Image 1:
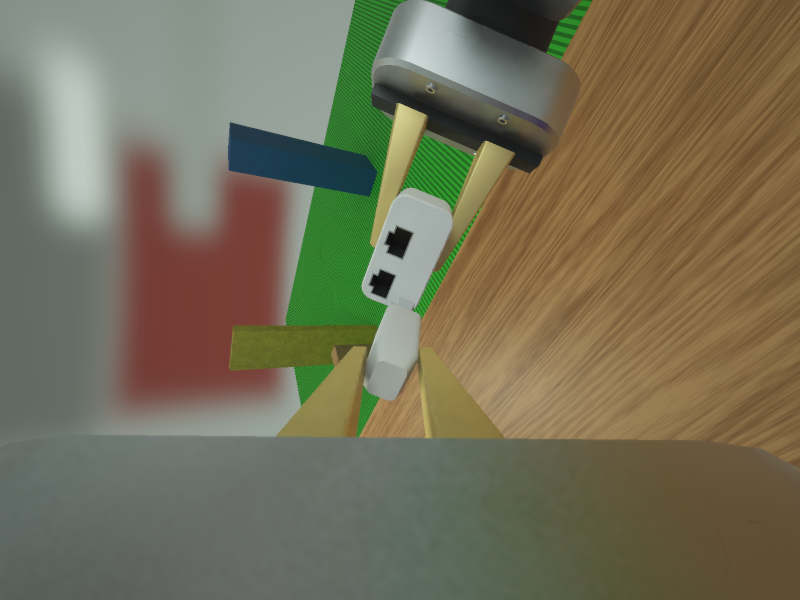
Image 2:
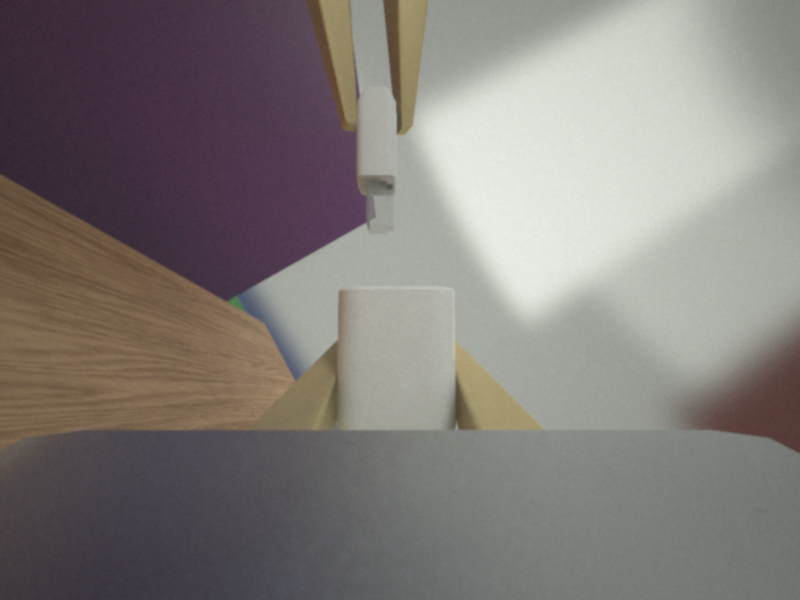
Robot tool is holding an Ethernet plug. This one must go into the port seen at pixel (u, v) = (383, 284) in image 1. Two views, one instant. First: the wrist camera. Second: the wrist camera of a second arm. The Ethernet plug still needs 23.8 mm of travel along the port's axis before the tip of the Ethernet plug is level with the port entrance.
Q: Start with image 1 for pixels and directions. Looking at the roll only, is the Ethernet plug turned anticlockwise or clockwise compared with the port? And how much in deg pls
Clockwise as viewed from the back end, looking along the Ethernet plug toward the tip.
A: 0°

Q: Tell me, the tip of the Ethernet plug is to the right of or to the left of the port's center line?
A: right

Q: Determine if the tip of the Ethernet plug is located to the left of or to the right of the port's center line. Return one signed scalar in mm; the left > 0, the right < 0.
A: -11.3

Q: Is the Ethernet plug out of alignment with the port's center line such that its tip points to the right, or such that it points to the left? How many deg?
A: 0°

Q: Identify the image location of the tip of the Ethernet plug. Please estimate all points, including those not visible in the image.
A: (401, 311)

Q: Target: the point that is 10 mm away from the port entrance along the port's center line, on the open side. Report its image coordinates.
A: (379, 292)

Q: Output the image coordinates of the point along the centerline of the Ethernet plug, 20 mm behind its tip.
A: (396, 334)

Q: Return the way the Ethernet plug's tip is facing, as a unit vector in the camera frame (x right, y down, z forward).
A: [0.11, -0.38, 0.92]

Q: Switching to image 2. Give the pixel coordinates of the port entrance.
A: (410, 299)

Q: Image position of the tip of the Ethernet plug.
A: (377, 229)

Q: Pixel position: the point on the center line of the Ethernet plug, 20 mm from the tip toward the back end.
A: (377, 173)

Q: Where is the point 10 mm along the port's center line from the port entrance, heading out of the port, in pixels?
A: (409, 270)

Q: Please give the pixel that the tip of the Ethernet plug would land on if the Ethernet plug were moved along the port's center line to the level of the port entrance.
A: (377, 298)

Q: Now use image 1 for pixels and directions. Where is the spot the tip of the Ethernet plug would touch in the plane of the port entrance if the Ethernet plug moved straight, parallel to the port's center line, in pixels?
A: (406, 290)

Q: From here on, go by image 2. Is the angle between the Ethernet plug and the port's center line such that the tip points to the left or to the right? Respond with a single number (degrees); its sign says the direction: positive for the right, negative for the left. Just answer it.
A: 0

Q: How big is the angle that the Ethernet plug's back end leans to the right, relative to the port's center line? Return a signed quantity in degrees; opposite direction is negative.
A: 0
